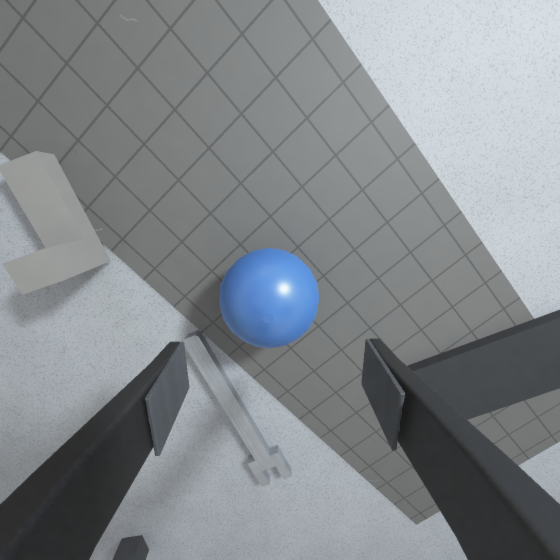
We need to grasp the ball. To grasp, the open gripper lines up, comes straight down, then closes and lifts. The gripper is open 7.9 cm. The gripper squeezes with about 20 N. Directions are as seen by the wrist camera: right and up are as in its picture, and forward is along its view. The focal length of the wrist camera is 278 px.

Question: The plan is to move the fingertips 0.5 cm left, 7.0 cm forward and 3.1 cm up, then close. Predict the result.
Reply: It's held firmly, and lifts cleanly.

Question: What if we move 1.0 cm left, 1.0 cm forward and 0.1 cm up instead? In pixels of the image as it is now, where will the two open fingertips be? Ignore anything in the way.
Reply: (173, 356) and (336, 353)

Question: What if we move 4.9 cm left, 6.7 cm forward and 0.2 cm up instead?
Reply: (148, 331) and (263, 329)

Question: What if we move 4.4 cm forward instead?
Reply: (211, 342) and (341, 340)

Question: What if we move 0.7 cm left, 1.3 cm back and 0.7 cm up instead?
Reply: (158, 357) and (353, 353)

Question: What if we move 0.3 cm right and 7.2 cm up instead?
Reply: (193, 203) and (369, 202)

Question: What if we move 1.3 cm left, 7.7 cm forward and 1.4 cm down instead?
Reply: (204, 351) and (313, 349)

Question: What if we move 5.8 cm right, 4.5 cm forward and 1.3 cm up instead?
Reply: (306, 321) and (435, 319)

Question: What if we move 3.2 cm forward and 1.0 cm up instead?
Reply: (206, 329) and (346, 327)
